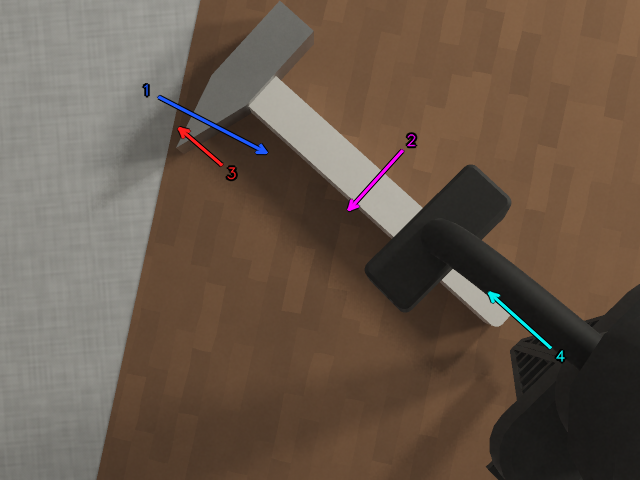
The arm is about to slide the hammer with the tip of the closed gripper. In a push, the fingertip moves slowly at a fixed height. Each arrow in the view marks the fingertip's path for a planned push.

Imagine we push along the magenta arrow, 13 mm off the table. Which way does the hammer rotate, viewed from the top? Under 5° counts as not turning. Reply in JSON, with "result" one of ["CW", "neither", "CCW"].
{"result": "CW"}
